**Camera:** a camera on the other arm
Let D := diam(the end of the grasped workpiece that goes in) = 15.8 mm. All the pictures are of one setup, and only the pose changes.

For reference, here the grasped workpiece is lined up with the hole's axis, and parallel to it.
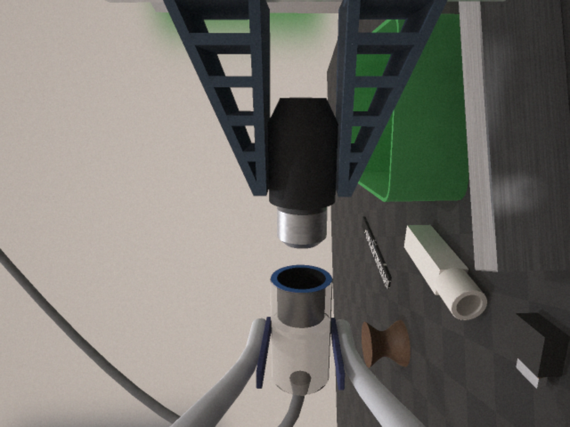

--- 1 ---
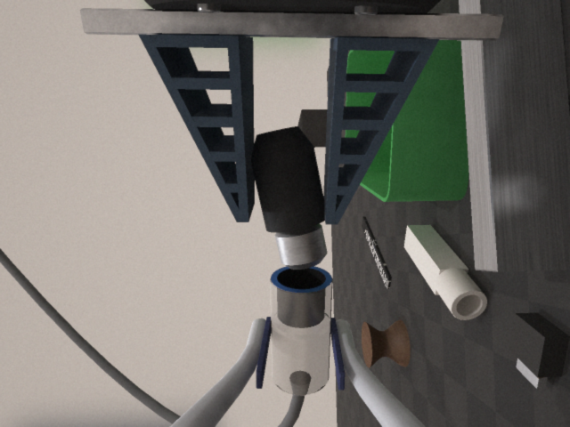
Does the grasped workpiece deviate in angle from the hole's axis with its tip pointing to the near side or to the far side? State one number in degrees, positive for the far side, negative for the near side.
-7
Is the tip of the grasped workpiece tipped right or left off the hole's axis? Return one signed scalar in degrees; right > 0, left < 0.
12

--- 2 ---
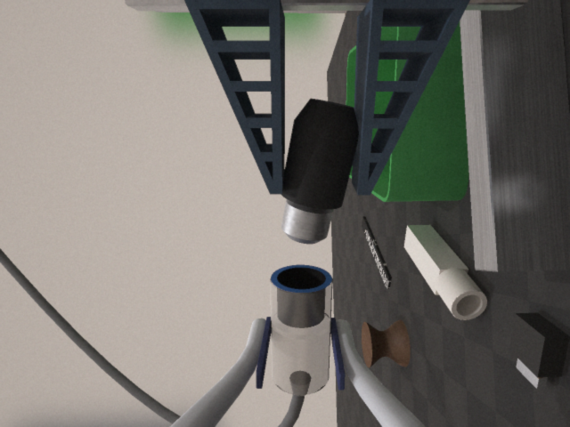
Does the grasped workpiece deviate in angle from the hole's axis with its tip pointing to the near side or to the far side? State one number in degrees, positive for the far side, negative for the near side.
1
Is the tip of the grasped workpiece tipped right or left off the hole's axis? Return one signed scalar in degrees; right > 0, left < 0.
-11

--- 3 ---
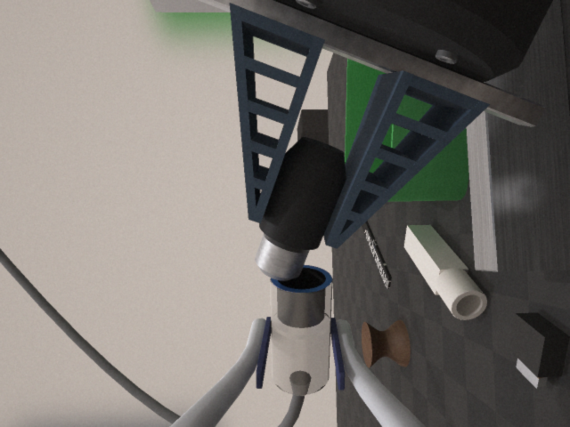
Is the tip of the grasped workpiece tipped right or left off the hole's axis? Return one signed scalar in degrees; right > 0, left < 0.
-19
